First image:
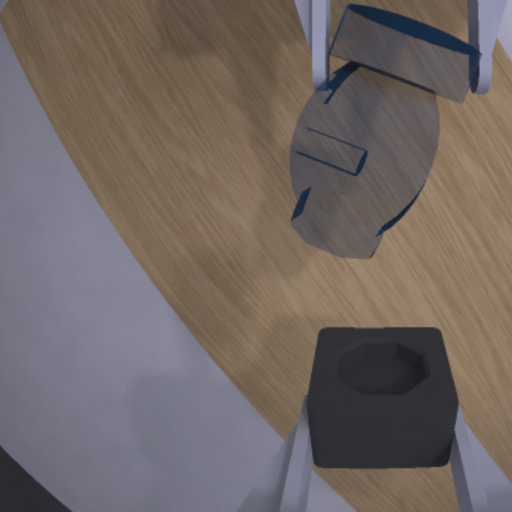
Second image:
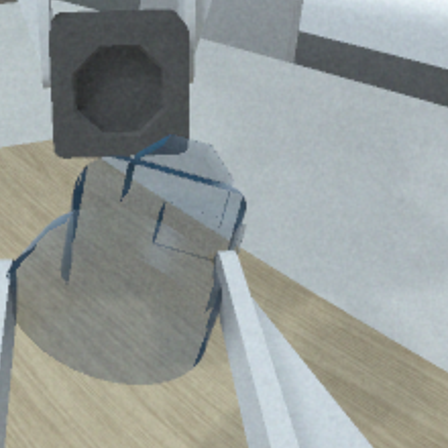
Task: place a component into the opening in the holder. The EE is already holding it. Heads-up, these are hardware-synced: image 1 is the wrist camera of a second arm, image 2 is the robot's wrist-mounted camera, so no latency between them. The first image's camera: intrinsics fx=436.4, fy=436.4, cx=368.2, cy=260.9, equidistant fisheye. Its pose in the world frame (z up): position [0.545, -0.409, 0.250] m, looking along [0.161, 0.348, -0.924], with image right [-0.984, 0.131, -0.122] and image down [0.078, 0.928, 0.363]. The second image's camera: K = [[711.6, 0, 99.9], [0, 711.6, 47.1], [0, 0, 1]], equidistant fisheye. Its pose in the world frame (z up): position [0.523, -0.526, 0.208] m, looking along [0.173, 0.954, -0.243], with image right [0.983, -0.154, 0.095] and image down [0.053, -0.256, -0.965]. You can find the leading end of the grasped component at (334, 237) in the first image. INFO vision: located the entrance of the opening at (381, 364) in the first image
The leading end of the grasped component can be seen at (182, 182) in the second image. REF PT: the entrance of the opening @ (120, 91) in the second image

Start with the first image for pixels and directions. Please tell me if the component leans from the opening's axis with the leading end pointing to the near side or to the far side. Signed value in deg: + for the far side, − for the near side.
-0.2
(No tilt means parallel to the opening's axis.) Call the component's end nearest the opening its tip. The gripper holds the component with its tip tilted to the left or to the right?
The tip is tilted to the left.
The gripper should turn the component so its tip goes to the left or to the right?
So the tip goes to the right.
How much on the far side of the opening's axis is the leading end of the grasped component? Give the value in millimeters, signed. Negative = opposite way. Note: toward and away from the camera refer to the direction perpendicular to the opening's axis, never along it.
15
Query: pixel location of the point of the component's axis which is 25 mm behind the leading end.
(365, 154)
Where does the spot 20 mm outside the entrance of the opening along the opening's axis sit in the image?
(382, 303)
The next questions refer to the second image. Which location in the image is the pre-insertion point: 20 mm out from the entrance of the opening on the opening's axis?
(124, 112)
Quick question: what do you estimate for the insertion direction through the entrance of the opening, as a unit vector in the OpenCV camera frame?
[-0.02, -0.20, 0.98]
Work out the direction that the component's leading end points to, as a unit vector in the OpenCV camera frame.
[0.33, -0.22, 0.92]
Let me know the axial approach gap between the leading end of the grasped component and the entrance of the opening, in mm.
33
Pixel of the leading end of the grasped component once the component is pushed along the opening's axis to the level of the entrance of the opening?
(167, 139)
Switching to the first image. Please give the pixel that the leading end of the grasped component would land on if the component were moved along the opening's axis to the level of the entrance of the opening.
(337, 335)
